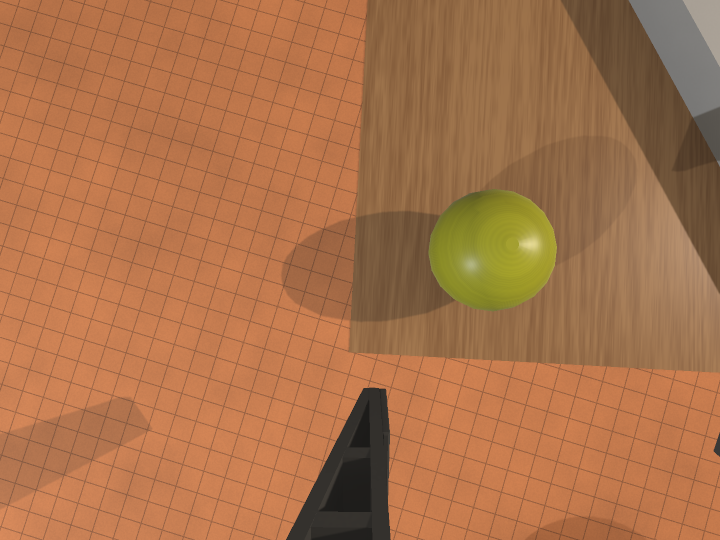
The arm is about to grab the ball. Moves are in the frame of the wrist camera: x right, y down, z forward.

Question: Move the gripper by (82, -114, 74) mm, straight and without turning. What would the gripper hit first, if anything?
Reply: Nothing

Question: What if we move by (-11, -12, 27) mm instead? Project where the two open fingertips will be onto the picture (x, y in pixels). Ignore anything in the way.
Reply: (342, 343) and (599, 345)

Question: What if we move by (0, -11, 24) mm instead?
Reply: (379, 347) and (643, 349)

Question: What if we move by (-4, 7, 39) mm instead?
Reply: (364, 395) and (596, 396)
